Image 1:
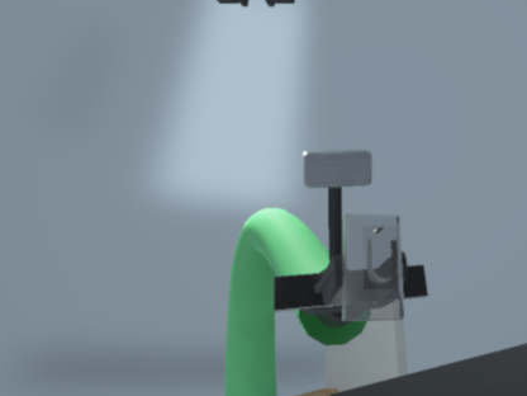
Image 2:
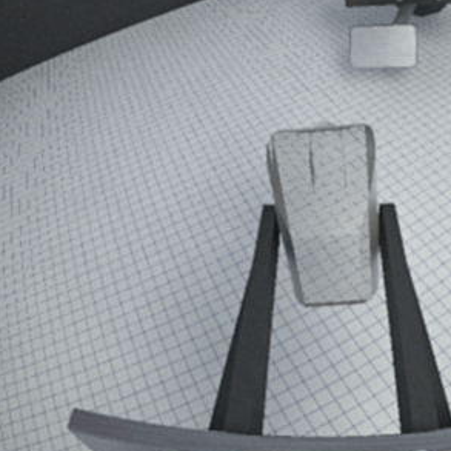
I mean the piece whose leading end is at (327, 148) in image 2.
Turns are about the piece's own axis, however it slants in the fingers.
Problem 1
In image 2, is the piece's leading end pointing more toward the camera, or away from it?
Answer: Away
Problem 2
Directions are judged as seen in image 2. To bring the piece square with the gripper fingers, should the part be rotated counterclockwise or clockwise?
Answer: Clockwise
